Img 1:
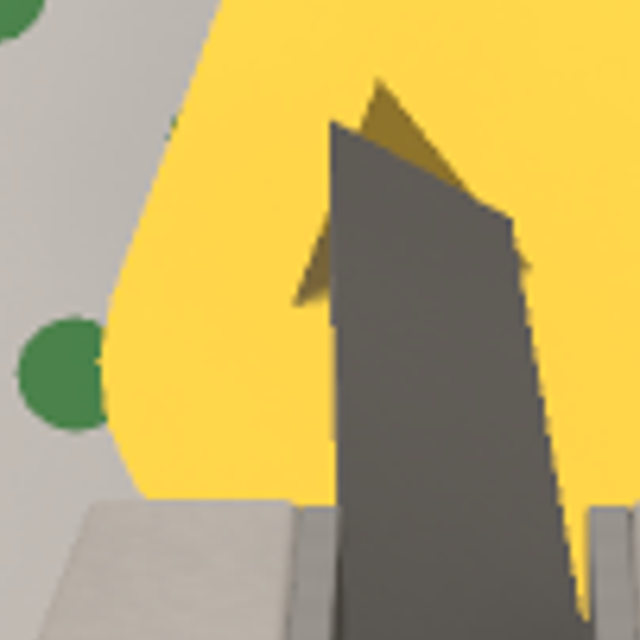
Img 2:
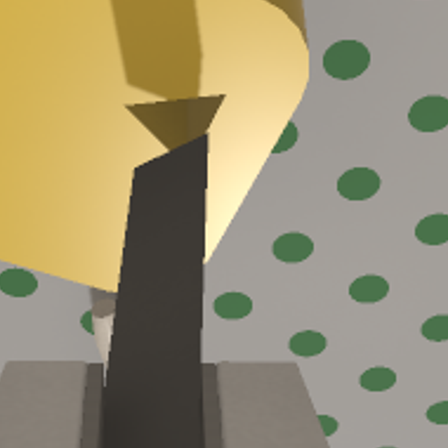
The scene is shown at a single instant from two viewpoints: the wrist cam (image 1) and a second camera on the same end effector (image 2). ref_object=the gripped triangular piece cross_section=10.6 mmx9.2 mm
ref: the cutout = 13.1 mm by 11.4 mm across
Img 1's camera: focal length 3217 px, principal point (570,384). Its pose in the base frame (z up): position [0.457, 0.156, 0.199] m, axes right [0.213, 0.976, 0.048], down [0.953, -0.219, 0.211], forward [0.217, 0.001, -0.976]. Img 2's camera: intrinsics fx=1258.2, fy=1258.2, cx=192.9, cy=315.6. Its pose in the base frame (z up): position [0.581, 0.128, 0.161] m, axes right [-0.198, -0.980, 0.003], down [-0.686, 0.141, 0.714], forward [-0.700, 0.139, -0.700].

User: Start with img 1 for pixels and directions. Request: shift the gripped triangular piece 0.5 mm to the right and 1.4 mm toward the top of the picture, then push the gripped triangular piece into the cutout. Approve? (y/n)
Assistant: No. That move goes the wrong way. Swing the gripped triangular piece's back end 10.9° toward the top of the picture, pivoting on its tip. Twist it 21.0° clockwise, as seen from its back end. Move the gripped triangular piece 0.5 mm to the right and 1.4 mm toward the bottom of the picture. Then guide it straight in.
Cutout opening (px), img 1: (401,219)
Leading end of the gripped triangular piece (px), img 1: (390,216)
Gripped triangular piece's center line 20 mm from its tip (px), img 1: (402,371)
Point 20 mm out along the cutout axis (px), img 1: (400,288)
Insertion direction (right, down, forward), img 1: [-0.05, -0.21, 0.98]
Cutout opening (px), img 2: (179,123)
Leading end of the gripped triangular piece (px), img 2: (182,168)
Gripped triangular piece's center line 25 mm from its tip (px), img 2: (175,276)
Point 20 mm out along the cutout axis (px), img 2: (178,226)
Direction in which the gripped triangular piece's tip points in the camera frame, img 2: [0.03, -0.57, 0.82]
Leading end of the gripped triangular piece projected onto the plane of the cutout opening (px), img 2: (183,132)
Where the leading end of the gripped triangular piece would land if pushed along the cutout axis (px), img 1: (391,193)
